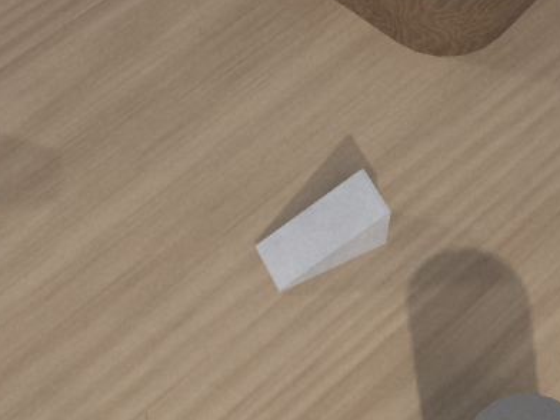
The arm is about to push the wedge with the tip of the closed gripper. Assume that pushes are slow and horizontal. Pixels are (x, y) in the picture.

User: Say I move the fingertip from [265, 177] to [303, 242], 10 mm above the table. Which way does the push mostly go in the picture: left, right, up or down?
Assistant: down

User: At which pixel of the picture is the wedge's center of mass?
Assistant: [335, 228]

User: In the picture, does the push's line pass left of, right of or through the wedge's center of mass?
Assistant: Left of it

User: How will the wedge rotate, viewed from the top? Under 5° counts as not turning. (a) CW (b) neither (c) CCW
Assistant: c
